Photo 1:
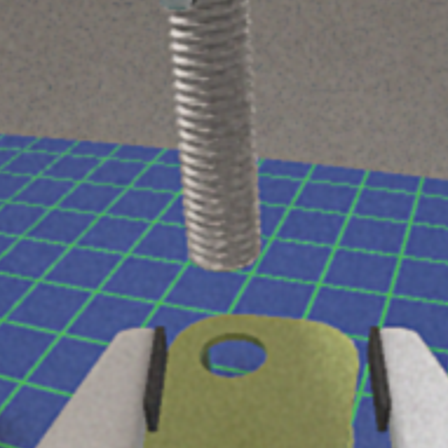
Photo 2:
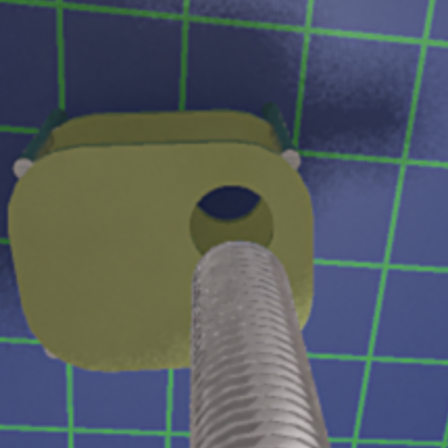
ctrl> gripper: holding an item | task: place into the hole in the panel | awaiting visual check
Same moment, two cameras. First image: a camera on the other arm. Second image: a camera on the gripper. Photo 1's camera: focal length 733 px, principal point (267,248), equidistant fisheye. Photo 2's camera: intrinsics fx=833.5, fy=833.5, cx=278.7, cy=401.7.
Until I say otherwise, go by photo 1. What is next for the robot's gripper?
It's lined up and straight, so guide it straight in.
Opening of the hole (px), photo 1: (233,354)
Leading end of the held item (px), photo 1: (225,253)
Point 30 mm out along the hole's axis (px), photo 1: (226,271)
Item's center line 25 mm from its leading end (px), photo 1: (219,170)
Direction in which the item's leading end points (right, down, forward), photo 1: [0.03, 0.84, 0.54]
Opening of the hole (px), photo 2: (232,227)
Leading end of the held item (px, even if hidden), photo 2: (239,285)
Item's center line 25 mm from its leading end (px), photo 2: (246,339)
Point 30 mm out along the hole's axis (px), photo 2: (237,273)
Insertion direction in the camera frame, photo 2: [-0.09, -0.51, 0.86]
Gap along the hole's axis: 36 mm
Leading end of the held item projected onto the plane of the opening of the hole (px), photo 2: (232,227)
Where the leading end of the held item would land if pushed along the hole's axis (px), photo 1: (233,353)

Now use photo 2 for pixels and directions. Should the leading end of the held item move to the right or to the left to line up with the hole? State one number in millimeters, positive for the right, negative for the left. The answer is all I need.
0
